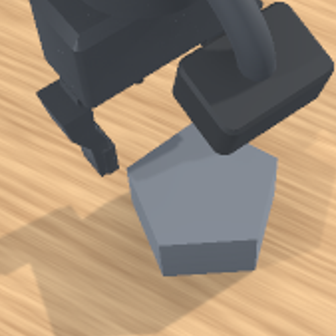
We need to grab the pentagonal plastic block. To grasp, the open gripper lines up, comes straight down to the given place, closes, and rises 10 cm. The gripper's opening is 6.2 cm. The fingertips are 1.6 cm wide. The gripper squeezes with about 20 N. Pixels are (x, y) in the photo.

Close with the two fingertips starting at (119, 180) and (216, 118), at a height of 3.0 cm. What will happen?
It's held firmly, and lifts cleanly.
